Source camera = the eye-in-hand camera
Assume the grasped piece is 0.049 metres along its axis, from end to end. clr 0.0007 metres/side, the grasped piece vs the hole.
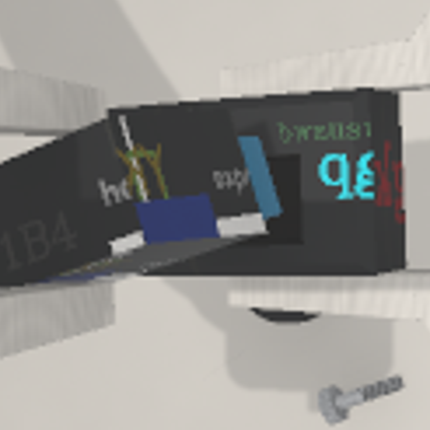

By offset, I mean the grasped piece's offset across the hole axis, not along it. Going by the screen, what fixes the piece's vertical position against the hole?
Bring it lower
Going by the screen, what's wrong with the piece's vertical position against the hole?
It's high
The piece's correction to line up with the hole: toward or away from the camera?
Toward
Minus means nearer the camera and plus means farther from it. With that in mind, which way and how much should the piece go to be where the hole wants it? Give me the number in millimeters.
-1 mm
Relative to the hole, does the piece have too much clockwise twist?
No.
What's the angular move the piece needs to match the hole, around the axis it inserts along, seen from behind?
15.4 degrees clockwise
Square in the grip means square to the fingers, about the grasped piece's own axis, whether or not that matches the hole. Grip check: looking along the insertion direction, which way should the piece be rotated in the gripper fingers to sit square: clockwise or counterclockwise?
Clockwise
